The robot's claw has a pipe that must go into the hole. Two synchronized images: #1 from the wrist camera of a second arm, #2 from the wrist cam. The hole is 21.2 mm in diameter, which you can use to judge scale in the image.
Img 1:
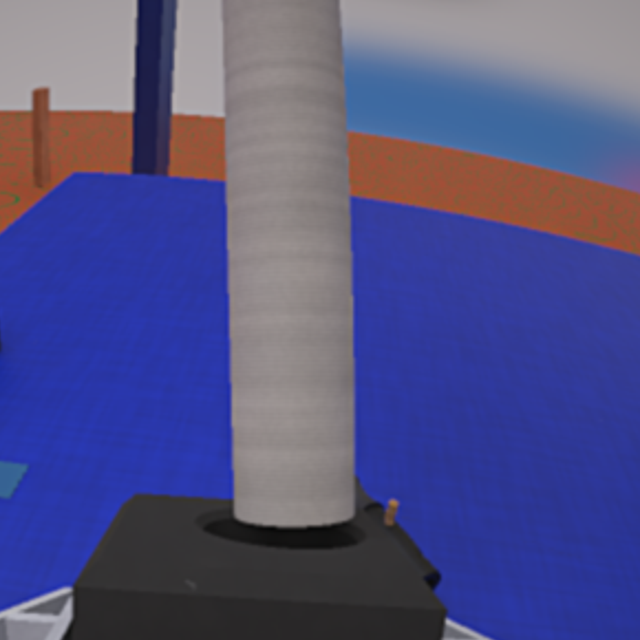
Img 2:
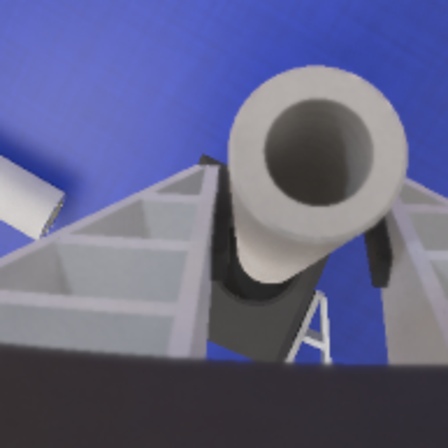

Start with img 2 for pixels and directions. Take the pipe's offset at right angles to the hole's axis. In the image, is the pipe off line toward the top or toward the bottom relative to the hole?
Toward the top
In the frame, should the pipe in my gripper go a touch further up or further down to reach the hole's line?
down
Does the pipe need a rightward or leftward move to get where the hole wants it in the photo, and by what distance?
Leftward, 3.4 mm
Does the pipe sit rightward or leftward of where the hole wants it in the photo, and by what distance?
Rightward, 3.4 mm
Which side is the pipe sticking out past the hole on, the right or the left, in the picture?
right
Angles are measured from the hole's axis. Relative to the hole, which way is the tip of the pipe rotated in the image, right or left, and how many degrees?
Right, 4 degrees
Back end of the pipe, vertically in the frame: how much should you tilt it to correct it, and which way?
4°, down
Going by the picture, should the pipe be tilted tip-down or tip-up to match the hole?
tip-up
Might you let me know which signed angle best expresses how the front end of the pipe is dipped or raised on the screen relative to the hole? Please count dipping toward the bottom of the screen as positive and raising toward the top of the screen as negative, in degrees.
+4°
